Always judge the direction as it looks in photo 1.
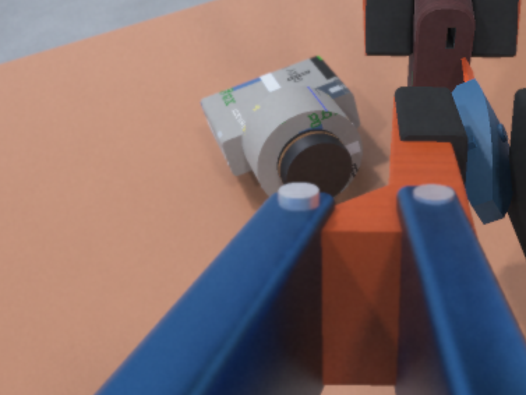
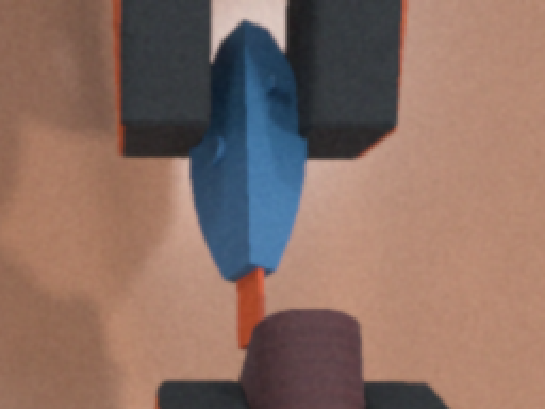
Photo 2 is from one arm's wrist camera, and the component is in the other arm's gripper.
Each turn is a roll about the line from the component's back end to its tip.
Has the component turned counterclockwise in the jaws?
yes

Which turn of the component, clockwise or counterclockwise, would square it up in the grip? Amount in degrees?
clockwise, 29°
